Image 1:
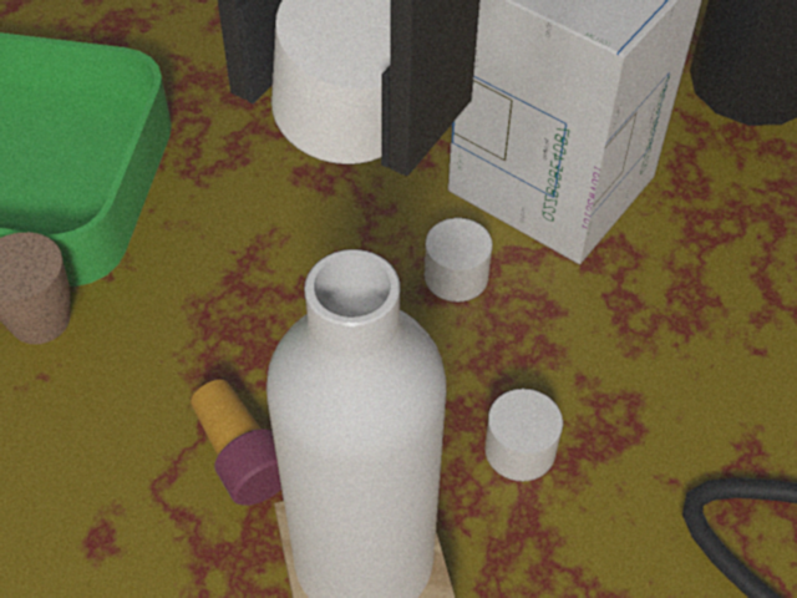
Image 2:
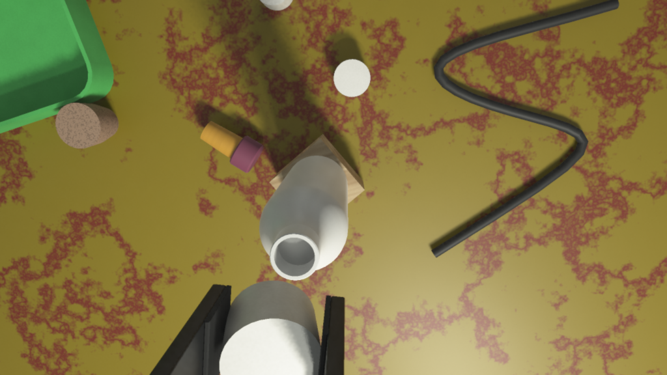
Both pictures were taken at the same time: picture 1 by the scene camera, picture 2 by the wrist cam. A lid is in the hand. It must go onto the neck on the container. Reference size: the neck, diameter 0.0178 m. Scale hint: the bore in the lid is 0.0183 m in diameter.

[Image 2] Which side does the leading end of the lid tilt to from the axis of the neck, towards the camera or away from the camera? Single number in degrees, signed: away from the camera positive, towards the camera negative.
0
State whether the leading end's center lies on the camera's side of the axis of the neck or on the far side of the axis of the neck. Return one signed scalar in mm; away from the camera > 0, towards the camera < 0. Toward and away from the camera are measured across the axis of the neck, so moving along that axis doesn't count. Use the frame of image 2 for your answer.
-0.4
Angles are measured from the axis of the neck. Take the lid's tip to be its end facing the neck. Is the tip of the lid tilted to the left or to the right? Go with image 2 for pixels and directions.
The tip is tilted to the left.
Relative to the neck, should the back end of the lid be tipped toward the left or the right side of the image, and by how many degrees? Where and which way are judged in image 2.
Toward the left side, 10 degrees
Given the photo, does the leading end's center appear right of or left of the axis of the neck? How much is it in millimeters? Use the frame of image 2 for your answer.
0.7 mm left
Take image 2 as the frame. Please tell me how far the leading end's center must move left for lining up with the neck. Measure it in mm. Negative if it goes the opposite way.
-0.7
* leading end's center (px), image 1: (343, 106)
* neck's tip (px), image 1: (352, 285)
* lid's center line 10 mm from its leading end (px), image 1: (348, 64)
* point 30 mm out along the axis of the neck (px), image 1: (347, 179)
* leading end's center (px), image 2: (271, 319)
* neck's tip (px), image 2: (294, 257)
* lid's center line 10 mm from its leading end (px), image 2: (271, 342)
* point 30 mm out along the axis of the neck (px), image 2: (282, 293)
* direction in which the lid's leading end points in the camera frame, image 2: [-0.13, -0.26, 0.96]
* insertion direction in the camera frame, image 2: [0.03, -0.21, 0.98]
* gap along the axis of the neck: 46.3 mm
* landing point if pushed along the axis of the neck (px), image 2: (292, 255)
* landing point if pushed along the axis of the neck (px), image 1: (350, 282)
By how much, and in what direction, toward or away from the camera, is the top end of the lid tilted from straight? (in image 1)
7° toward the camera
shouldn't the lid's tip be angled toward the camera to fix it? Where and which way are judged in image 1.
yes
